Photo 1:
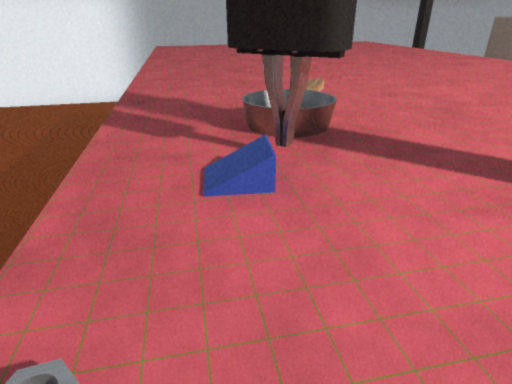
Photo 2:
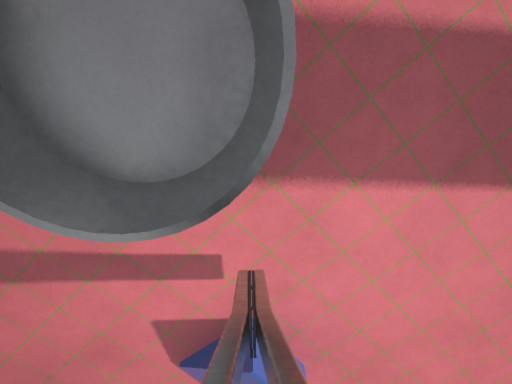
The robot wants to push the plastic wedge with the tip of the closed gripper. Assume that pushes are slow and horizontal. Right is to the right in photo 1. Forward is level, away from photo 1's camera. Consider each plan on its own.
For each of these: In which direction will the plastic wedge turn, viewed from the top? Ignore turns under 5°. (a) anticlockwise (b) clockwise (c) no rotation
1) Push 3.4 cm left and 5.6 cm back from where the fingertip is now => c
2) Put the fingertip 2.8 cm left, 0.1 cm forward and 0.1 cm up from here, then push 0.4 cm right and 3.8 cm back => b
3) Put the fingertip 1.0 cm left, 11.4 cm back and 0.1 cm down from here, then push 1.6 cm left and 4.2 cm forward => a
